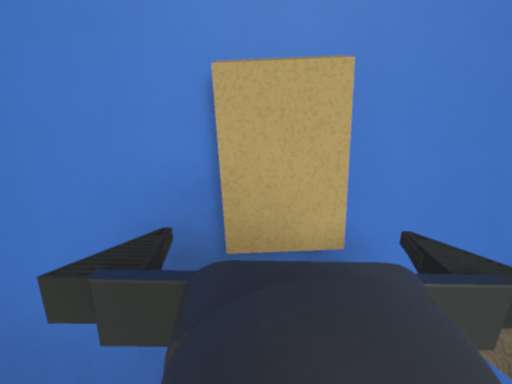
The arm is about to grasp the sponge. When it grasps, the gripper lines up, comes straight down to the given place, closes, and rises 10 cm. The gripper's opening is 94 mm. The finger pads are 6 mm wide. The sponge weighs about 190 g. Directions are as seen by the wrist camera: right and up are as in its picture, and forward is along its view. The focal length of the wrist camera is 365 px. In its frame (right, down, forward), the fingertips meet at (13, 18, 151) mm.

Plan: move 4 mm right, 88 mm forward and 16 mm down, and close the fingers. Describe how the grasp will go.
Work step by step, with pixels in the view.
Open fingertips: (210, 242) and (353, 245)
Their height above the table: 13 mm
Way in: clear.
The fingers overlap it by 17 mm from their tips.
They only catch its edge, so the first finger pushes it aside.
Answer: A finger catches its edge, and pushes it aside.

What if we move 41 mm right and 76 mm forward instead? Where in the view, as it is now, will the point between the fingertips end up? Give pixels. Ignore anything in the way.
(342, 220)

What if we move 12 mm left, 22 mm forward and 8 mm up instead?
(257, 212)
